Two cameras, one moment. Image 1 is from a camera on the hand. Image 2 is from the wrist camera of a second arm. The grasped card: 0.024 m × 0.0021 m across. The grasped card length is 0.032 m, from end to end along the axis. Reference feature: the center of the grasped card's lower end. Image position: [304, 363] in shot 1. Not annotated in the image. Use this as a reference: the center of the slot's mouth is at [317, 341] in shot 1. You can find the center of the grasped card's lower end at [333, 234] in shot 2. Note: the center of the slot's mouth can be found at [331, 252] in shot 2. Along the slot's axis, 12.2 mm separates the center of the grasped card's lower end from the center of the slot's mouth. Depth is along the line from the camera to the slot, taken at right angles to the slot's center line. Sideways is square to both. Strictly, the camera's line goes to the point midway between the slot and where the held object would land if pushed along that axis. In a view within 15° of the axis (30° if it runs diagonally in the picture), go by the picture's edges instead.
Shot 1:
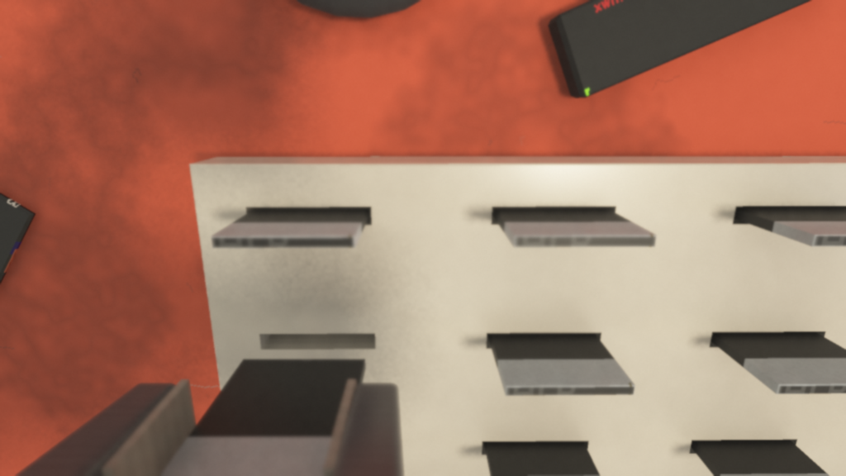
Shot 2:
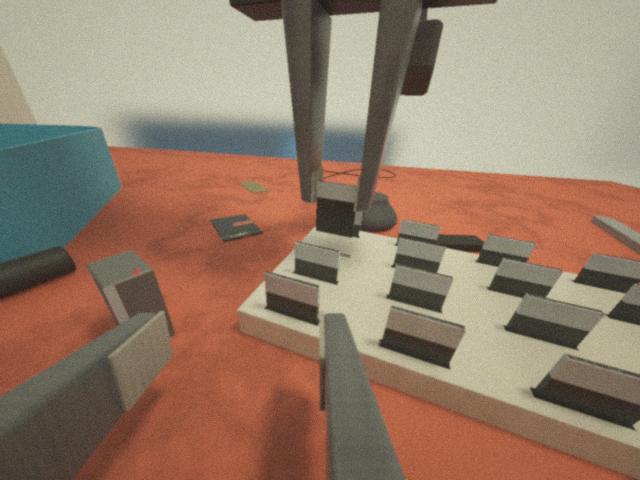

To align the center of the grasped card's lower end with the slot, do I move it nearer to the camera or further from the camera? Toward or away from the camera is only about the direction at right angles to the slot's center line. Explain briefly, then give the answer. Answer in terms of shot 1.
Shot 1: leading end at [304, 363], slot at [317, 341]
Shot 2: leading end at [333, 234], slot at [331, 252]
Let g be the gap along the axis, d the offset away from shot 1's camera, and s the offset to the right in shot 1
s ≈ -0.7 mm
In shot 1 it looks 4.7 mm out along the axis: 0.51 g + 0.86 d + 0.01 s = 4.7
In shot 2 it looks 11.4 mm out along the axis: 0.86 g - 0.4 d - 0.33 s = 11.4
Solving: g = 12.2 mm, d = -1.7 mm
Final answer: Further
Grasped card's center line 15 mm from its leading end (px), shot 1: [282, 411]
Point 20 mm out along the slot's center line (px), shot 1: [295, 395]
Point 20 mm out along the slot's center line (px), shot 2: [333, 223]
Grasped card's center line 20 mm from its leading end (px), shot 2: [336, 203]
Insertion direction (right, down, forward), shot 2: [-0.05, 0.88, 0.47]
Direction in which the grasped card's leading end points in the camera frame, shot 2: [-0.05, 0.88, 0.47]
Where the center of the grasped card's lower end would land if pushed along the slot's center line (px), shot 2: [332, 250]
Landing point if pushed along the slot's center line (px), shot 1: [317, 334]
